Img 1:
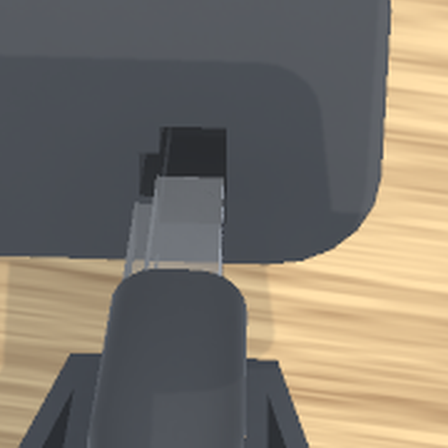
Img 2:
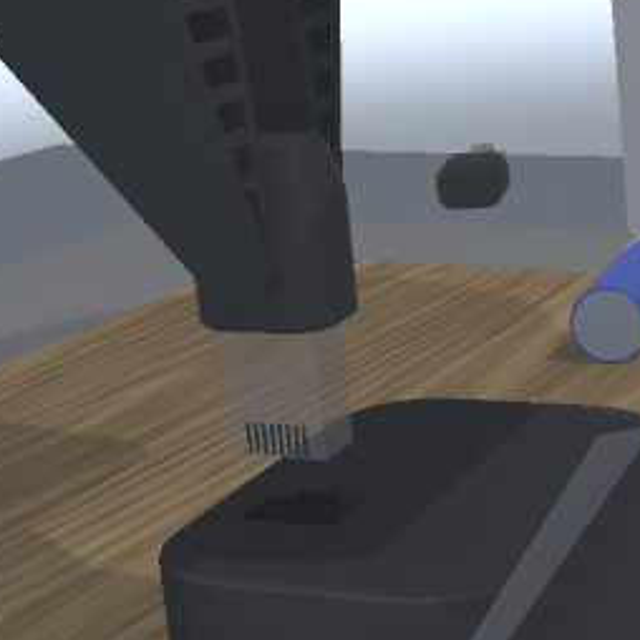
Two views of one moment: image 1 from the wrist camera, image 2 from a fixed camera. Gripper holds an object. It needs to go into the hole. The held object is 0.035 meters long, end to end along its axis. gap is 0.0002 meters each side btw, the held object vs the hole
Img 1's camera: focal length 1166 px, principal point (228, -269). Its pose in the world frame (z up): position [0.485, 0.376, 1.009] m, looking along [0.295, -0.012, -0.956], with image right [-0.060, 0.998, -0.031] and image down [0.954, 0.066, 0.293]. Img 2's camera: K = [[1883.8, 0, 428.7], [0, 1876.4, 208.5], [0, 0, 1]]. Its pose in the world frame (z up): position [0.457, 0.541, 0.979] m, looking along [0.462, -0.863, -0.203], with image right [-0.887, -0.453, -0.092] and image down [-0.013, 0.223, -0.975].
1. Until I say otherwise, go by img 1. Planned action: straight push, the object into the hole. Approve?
Yes. It's lined up and straight, so guide it straight in.

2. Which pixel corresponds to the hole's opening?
(192, 175)

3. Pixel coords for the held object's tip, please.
(190, 224)

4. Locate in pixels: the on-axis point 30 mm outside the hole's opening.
(170, 417)

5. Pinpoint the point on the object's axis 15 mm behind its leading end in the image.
(179, 342)

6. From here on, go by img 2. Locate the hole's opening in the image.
(301, 510)

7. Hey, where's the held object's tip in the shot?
(293, 448)

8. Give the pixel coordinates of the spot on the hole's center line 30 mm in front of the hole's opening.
(272, 250)

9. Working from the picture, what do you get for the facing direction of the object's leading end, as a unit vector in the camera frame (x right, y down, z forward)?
[0.09, 0.98, 0.20]

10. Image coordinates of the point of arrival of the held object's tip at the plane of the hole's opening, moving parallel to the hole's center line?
(300, 511)

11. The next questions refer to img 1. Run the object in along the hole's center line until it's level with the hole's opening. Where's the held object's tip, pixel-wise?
(194, 175)
